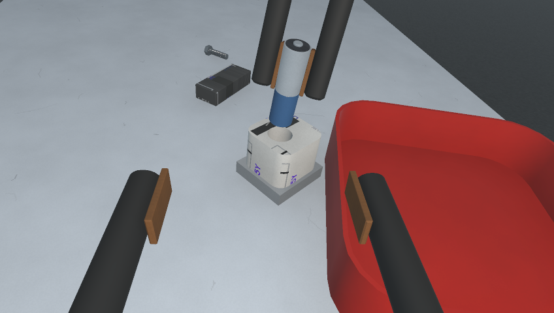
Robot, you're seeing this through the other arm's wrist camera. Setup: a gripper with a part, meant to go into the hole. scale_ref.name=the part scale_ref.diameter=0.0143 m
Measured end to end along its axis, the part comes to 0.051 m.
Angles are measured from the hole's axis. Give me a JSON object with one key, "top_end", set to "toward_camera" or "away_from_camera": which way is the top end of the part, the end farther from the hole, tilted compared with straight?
{"top_end": "toward_camera"}

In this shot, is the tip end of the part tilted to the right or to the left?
It's tilted to the left.

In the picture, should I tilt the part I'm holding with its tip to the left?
No

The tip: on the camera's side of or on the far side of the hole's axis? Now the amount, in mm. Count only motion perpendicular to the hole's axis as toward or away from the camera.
Far side, 0.4 mm

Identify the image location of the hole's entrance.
(280, 134)

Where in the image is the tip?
(280, 120)

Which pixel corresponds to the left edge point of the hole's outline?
(267, 132)

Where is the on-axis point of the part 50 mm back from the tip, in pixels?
(297, 44)

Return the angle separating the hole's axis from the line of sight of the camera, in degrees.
54°

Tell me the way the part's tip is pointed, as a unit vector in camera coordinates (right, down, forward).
[-0.17, 0.70, 0.70]

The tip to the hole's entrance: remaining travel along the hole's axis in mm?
10.2 mm

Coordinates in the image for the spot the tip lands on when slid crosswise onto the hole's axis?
(281, 120)

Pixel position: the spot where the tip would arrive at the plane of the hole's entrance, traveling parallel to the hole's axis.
(278, 133)

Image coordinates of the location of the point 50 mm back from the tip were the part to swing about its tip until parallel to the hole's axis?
(291, 40)
